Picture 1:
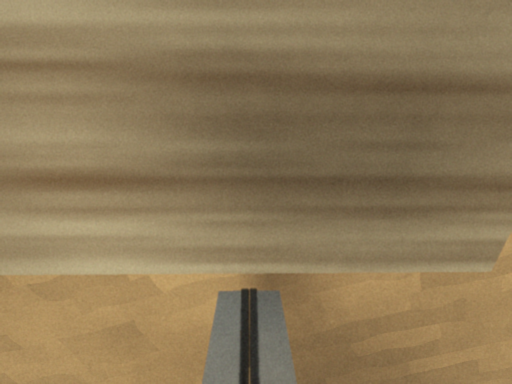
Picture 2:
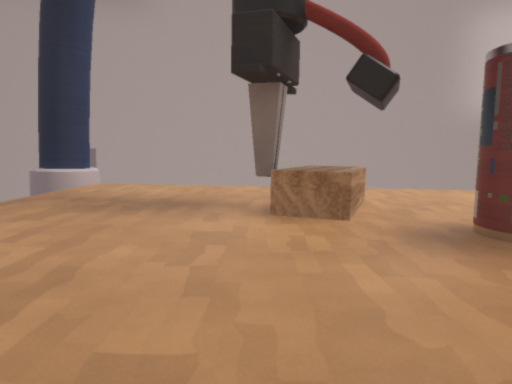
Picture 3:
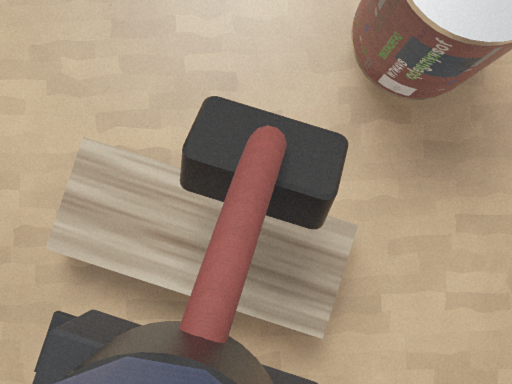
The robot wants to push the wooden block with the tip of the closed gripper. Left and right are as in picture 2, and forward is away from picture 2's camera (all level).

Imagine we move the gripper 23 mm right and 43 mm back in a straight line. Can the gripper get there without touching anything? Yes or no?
No
